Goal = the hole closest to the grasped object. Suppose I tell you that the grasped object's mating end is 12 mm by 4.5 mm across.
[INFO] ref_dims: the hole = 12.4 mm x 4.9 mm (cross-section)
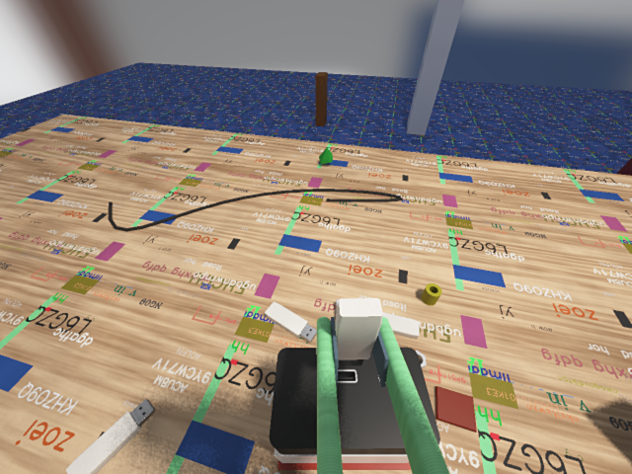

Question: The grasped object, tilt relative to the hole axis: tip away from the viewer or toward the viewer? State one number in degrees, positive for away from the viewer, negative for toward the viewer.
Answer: 1
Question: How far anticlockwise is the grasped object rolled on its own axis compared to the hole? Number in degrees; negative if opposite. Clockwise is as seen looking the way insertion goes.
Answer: 0
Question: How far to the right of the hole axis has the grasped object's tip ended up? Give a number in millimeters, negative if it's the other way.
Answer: 0.8
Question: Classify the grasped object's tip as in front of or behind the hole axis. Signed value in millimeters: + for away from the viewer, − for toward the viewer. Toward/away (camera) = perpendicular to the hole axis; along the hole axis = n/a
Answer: 0.8
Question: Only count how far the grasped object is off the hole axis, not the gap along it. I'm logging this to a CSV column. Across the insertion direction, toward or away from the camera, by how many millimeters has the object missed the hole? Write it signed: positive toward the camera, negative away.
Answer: -0.8
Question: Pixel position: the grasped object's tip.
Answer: [349, 361]
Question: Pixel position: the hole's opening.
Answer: [344, 376]
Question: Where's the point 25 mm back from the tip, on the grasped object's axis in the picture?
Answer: [353, 339]
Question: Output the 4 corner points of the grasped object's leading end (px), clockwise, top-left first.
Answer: [336, 356], [360, 356], [361, 365], [337, 365]
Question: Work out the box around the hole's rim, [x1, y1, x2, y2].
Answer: [332, 371, 356, 381]
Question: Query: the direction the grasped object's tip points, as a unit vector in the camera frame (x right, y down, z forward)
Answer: [0.02, 0.70, 0.72]
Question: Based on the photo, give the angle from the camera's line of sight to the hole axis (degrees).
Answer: 17
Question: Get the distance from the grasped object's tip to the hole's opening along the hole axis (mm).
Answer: 21.2
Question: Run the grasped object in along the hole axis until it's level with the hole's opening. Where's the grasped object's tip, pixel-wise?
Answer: [345, 375]
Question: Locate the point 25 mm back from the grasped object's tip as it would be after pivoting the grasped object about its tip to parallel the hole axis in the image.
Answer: [354, 339]
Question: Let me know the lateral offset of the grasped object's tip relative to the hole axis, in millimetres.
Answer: 1.1
